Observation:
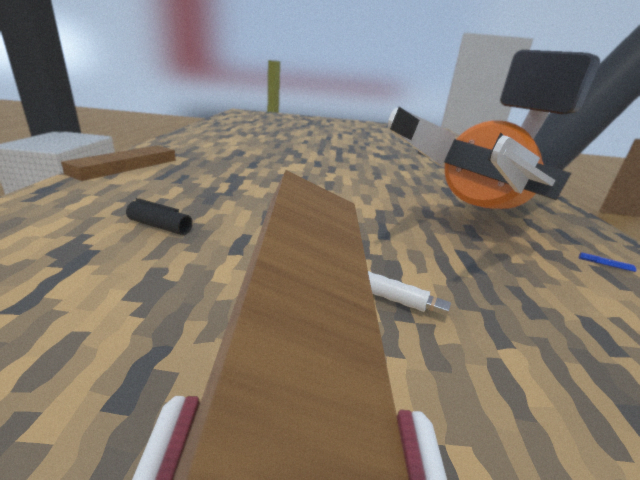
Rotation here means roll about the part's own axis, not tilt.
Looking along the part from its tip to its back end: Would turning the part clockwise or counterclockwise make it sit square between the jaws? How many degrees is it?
clockwise, 23°
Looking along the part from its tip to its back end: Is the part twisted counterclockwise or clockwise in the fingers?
counterclockwise
